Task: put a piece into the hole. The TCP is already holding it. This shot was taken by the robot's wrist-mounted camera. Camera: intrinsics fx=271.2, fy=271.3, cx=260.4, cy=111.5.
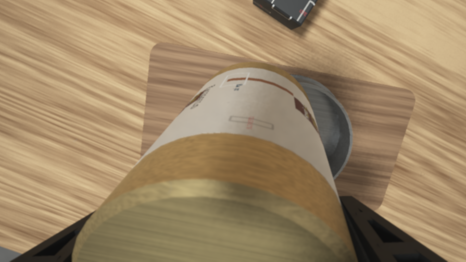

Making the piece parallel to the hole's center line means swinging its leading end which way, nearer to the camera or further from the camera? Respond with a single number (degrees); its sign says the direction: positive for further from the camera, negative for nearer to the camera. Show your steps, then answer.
Leading end at [253, 118]
50 mm back along its center line: [242, 173]
If it were straight, that would be at [254, 154]
The difference has a component of 16.6 px further from the camera
At about 2.55 px/mm, that's 16.6 / 2.55 = 6.5 mm
Its rear end leans asin(6.5 / 50) = 7° that way, so its leading end points nearer to the camera
Answer: 7
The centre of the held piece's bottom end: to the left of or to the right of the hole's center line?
Left
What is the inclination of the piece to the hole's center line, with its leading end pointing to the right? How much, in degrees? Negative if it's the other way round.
7
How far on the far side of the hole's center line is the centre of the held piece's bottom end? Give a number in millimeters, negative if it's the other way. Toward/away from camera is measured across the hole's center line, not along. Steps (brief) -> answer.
Leading end at [253, 118], hole at [292, 143]
Gap along the axis ≈ 7.1 mm
Pushed straight in, it lands at [253, 114]
Its miss has a component of 36.5 px nearer to the camera
Scale that way ≈ 1.67 px/mm
Offset = 36.5 / 1.67 = 21.9 mm
Answer: -21.9
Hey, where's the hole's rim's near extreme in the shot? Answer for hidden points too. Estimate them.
[279, 87]
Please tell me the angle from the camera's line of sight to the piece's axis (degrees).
25
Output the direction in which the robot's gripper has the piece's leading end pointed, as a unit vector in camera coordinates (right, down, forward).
[0.06, -0.39, 0.92]
